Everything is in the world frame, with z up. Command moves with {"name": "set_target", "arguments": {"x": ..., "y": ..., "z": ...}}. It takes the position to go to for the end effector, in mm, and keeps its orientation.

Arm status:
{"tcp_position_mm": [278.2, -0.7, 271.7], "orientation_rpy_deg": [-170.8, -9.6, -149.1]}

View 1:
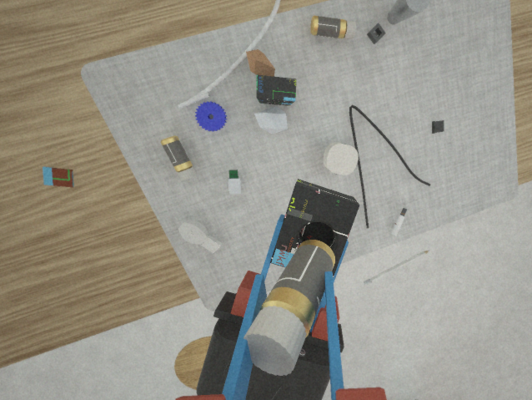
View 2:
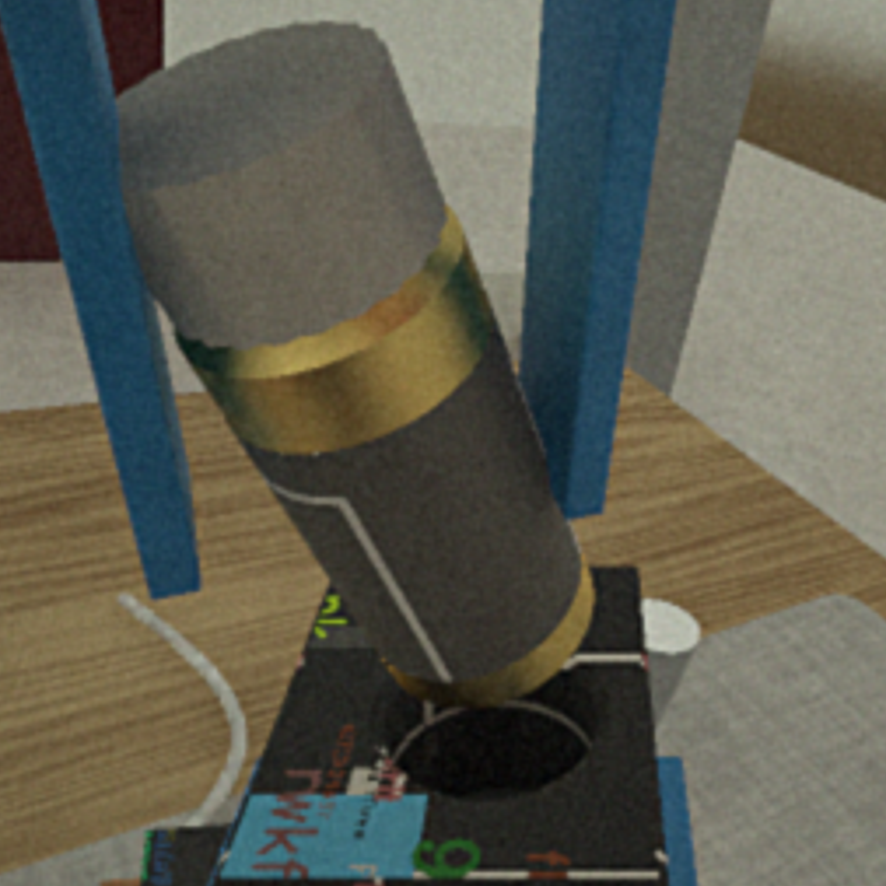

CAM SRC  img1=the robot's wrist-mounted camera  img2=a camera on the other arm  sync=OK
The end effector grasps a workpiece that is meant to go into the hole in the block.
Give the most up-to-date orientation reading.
[-170.8, -9.6, -149.1]
